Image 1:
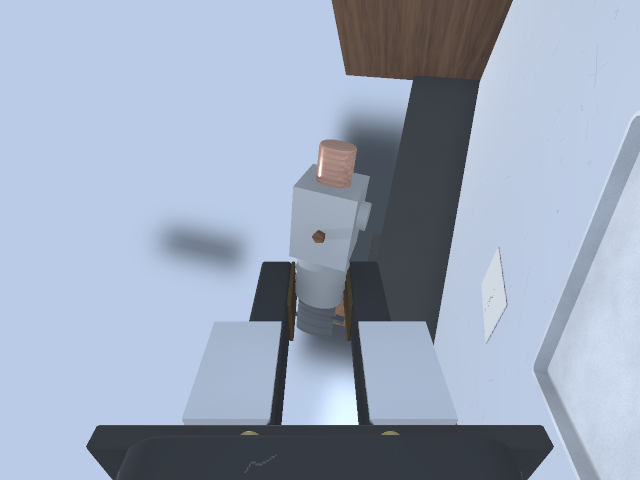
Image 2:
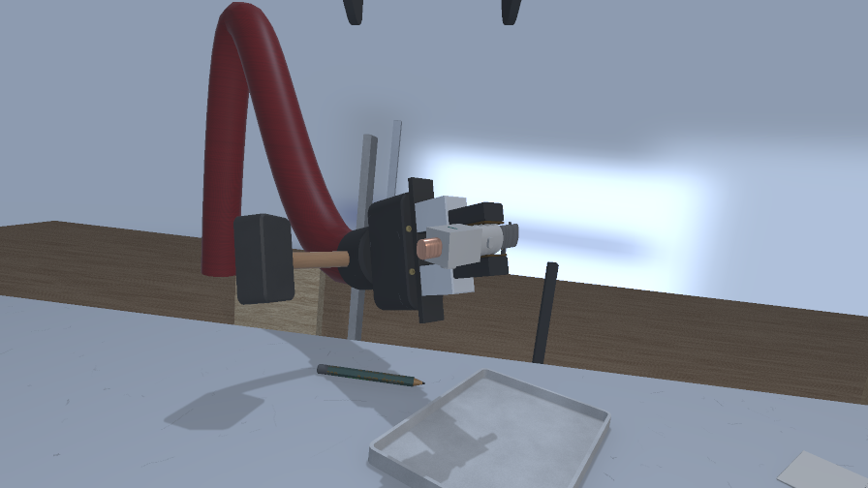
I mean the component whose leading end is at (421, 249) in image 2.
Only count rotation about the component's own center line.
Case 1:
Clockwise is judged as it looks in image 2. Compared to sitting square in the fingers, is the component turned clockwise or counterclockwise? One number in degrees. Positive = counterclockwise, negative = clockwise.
-17

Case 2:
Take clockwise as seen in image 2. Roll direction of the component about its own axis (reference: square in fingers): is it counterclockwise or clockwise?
Clockwise
